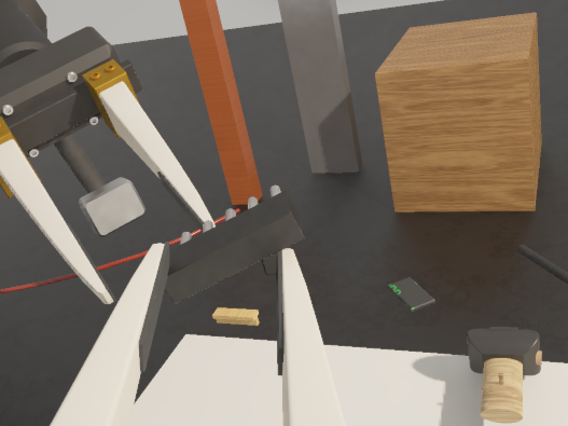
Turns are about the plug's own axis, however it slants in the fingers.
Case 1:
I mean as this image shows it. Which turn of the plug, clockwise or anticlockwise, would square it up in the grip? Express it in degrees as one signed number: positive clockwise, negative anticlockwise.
+30.6
